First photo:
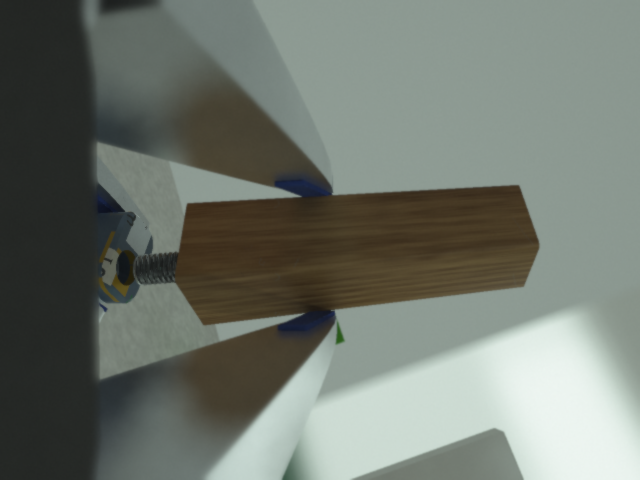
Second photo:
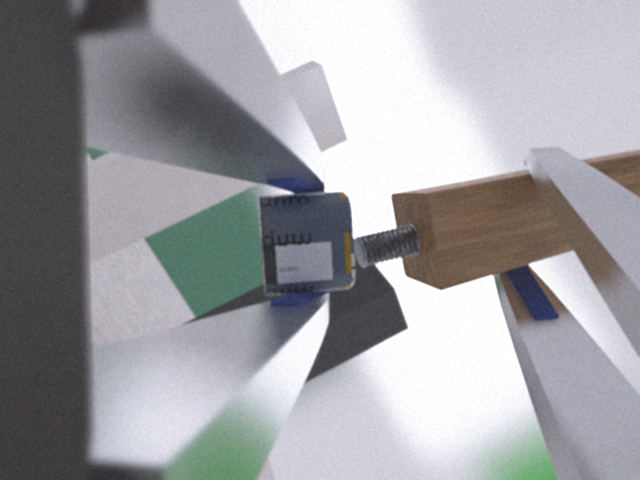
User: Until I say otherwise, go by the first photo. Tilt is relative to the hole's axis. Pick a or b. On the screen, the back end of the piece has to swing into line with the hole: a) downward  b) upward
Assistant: a
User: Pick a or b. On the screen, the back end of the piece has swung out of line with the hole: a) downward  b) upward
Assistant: b
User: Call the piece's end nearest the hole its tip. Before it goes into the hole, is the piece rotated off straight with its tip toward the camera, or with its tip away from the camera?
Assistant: It's rotated with its tip toward the camera.
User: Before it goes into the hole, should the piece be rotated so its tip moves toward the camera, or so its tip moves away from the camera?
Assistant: It should be rotated so its tip moves away from the camera.
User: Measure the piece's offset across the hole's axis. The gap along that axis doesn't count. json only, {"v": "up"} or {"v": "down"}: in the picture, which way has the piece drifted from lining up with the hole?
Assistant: {"v": "down"}
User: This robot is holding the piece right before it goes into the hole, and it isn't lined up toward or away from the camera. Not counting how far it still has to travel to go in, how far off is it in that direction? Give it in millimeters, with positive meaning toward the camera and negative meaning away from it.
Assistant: -1.3 mm
